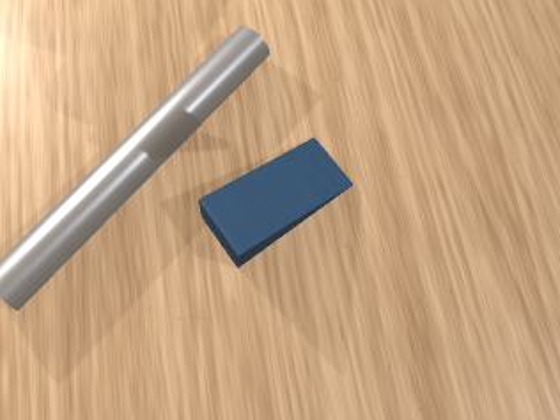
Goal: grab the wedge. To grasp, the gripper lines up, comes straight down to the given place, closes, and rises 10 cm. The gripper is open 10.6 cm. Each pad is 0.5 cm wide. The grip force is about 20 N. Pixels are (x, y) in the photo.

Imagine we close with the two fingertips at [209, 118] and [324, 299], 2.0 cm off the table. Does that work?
Yes
